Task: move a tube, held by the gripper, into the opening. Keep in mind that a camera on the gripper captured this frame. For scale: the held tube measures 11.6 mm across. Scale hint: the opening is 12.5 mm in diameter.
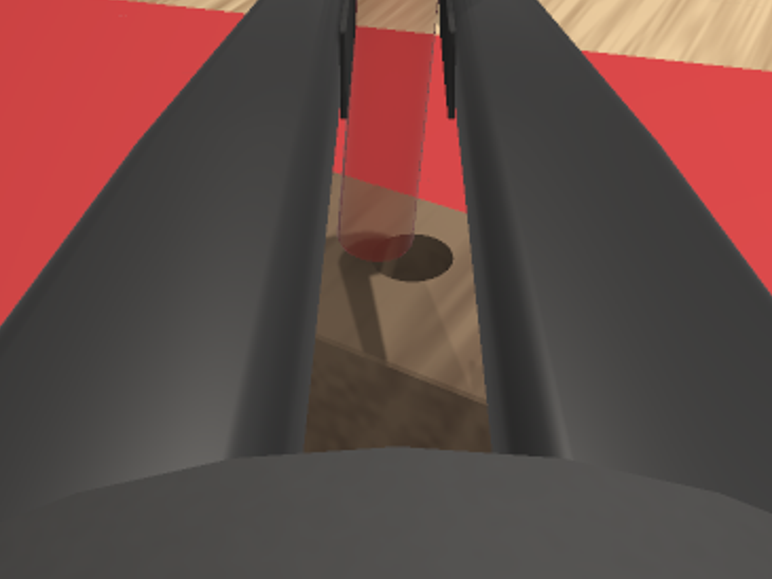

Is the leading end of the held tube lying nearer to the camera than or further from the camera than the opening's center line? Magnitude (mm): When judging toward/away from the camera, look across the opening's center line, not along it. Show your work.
Tip at [374, 241], opening at [412, 257]
Gap along the axis ≈ 1.9 mm
Pushed straight in, it lands at [374, 251]
Its miss has a component of 5.6 px further from the camera
Scale that way ≈ 3.82 px/mm
Offset = 5.6 / 3.82 = 1.5 mm
Answer: 1.5 mm further
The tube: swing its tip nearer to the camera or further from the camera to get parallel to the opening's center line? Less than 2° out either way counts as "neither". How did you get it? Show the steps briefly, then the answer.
If it were straight, the tube would be seen about 56° from end-on
It's seen about 56° from end-on
Its top leans 56 - 56 = 0°
Answer: neither
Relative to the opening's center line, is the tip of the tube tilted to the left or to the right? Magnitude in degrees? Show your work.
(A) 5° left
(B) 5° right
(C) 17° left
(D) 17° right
Tip at [374, 241]
30 mm back along its center line: [391, 64]
If it were straight, that would be at [372, 64]
The difference has a component of 18.8 px to the right
At about 7.01 px/mm, that's 18.8 / 7.01 = 2.7 mm
Its top leans asin(2.7 / 30) = 5° that way, so its tip points to the left
Answer: A
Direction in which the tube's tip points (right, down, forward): [-0.09, 0.92, 0.38]
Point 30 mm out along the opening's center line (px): [412, 80]
